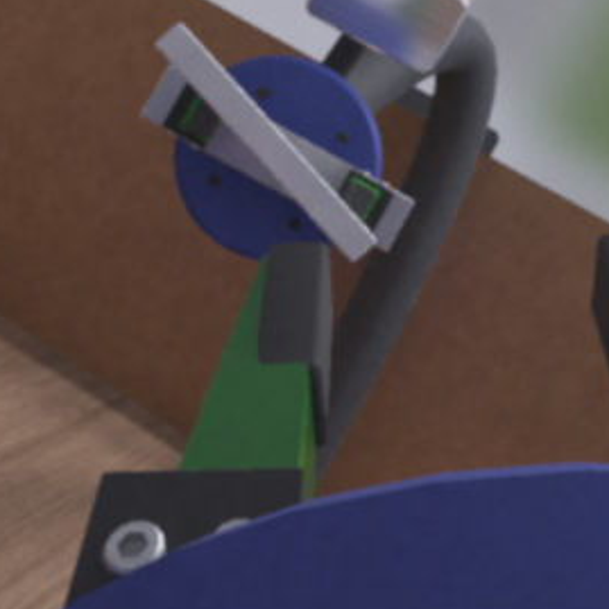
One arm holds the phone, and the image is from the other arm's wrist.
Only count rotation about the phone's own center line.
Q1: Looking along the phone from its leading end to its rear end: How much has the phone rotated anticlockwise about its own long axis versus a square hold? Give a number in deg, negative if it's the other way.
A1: -19
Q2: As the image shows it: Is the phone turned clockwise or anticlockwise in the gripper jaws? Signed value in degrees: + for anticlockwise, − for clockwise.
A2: -19
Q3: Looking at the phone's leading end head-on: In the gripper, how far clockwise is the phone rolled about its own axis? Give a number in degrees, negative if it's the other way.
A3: 19
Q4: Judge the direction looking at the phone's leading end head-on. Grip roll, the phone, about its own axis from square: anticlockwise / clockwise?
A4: clockwise
